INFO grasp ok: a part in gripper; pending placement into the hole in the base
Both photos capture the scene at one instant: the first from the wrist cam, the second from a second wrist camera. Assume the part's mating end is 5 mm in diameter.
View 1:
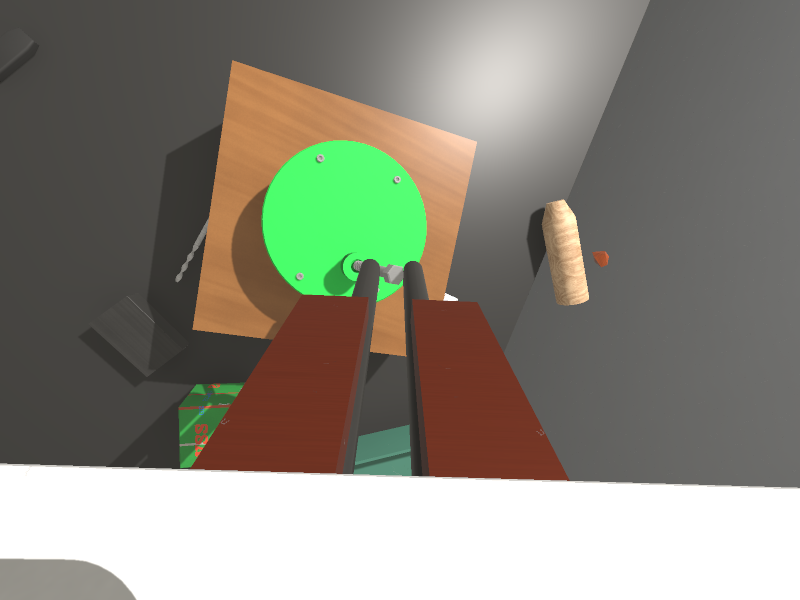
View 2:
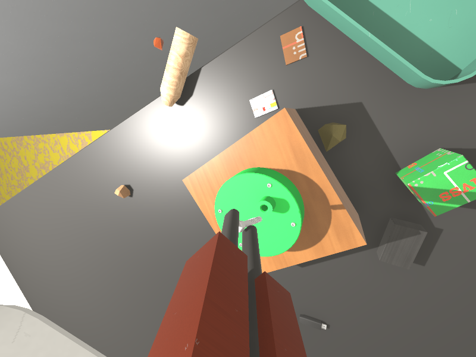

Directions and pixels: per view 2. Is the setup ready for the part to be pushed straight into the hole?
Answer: Not yet. Tilt the part's tail end 10° to the right and 15° toward the bottom of the picture, pivoting on its leading end. Shift the part 2.7 mm toward the top of the picture. Then slide it straight in.

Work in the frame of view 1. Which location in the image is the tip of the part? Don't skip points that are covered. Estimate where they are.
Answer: x=357, y=265

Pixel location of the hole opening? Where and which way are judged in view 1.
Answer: x=357, y=267

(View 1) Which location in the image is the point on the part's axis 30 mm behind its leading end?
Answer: x=389, y=273

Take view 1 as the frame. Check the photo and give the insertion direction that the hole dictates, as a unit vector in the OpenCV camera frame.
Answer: [-0.27, -0.14, 0.95]

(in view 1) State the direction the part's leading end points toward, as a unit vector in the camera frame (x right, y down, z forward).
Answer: [-0.55, -0.19, 0.81]

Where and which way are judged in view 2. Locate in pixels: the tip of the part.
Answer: x=259, y=219

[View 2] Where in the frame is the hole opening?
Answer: x=264, y=208

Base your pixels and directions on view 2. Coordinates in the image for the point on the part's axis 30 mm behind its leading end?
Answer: x=241, y=225

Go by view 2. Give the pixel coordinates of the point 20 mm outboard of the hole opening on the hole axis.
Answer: x=257, y=218

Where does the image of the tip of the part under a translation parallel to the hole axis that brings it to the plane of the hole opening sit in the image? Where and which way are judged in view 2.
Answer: x=264, y=211

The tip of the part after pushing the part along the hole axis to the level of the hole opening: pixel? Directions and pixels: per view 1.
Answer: x=353, y=264
